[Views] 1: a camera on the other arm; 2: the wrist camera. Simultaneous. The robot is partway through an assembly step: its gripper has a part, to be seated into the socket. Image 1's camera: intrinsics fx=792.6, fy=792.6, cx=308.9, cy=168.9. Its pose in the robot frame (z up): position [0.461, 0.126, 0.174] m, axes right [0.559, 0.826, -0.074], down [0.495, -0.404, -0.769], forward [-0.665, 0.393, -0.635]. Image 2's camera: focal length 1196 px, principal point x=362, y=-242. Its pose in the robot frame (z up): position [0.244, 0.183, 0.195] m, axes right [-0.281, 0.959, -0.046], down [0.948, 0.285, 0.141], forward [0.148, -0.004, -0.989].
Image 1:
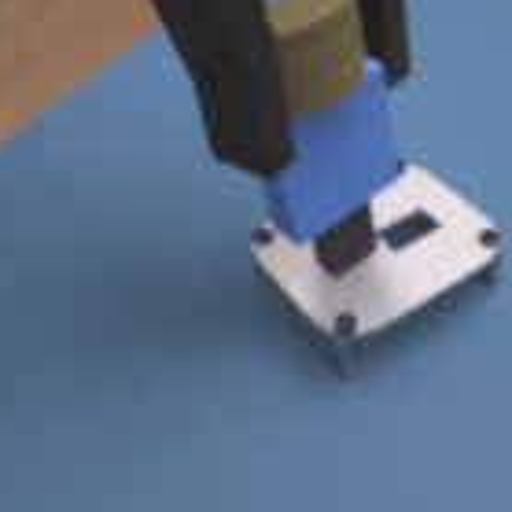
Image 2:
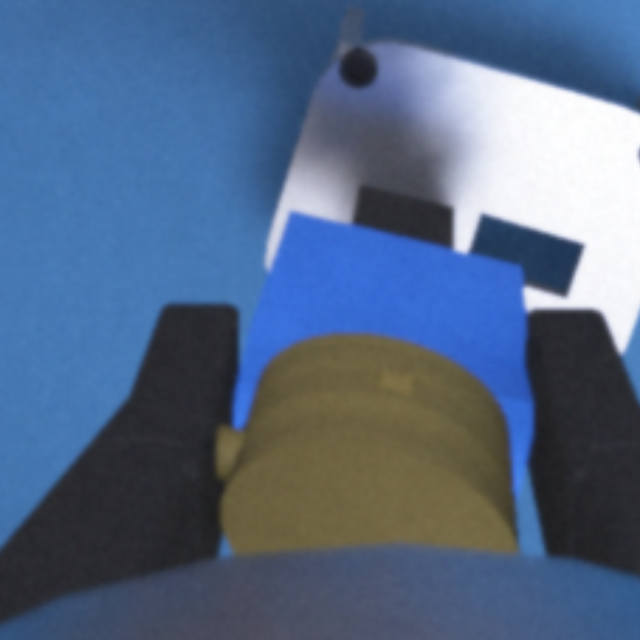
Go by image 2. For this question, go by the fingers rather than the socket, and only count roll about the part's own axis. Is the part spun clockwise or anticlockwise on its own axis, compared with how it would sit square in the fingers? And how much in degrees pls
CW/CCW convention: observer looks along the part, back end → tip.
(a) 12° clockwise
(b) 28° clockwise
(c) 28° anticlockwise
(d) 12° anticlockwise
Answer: a
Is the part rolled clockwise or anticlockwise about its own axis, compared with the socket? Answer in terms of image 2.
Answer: anticlockwise
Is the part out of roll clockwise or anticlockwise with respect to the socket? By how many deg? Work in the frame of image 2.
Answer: anticlockwise, 5°
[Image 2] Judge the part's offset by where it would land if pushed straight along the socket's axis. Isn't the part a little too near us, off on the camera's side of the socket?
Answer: Yes
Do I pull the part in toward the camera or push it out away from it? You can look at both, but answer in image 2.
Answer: Push it out away from the camera, 7.7 mm.
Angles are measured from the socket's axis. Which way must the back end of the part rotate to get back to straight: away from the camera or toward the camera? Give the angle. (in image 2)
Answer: Away from the camera, 7°
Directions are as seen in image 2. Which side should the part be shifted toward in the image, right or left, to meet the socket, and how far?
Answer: Right, 18.6 mm
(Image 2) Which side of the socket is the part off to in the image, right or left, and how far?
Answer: Left, 18.6 mm
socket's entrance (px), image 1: x=408, y=229
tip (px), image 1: x=348, y=258
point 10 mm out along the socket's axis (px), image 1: x=408, y=202
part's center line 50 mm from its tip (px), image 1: x=315, y=101
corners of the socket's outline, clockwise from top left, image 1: x=372, y=233, x=420, y=206, x=444, y=225, x=395, y=253
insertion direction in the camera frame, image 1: [0.07, 0.77, 0.64]
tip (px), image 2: x=402, y=218
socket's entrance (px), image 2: x=524, y=255
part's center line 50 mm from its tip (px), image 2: x=383, y=399
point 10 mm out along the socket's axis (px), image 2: x=530, y=293
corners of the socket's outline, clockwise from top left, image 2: x=480, y=211, x=587, y=243, x=567, y=300, x=462, y=268
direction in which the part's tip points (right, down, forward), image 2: [0.08, -0.03, 1.00]
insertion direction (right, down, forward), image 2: [0.05, -0.14, 0.99]
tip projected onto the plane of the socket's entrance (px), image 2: x=402, y=215
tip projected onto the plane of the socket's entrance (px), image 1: x=348, y=260
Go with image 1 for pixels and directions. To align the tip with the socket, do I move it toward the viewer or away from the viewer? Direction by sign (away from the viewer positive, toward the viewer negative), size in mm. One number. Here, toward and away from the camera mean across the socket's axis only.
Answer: 11.6
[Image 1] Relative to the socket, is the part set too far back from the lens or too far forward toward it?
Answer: Too far forward toward the lens, 11.6 mm.
